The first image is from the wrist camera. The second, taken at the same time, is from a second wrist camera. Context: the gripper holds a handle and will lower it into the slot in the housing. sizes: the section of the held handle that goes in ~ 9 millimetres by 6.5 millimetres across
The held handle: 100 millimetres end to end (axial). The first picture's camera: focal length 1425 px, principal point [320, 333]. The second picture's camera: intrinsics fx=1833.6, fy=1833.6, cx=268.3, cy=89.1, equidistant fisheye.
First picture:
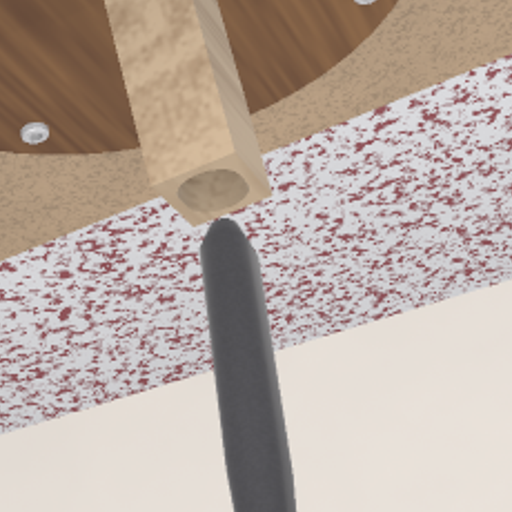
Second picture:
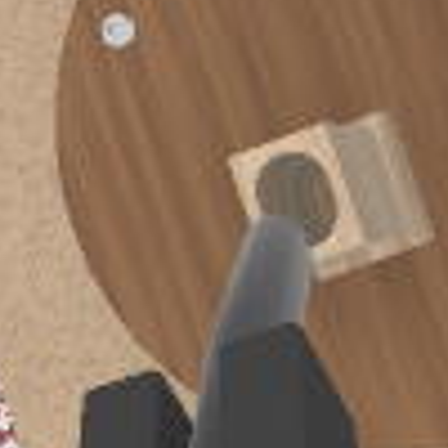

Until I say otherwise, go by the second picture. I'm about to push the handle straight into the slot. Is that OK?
Not yet. Swing the handle's tail end 6.6 degrees left and 16.4 degrees up in the image, pivoting on its leading end. Move the handle 4.4 mm up in the image. Then push it straight in.
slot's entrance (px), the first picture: [213, 191]
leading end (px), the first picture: [226, 232]
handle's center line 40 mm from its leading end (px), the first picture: [263, 495]
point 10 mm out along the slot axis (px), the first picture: [231, 257]
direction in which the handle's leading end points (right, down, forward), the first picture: [-0.14, -0.76, 0.63]
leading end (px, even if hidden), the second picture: [282, 242]
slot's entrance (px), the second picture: [296, 200]
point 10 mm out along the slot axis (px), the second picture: [277, 201]
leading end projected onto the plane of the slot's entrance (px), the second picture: [298, 239]
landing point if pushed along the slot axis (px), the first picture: [210, 175]
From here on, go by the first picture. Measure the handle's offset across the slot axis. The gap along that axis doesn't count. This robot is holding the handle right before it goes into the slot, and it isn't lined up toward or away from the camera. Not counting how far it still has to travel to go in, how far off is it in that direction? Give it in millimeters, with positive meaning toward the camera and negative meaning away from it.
+4.4 mm
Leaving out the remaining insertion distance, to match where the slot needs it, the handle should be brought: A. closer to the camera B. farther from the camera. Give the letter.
B
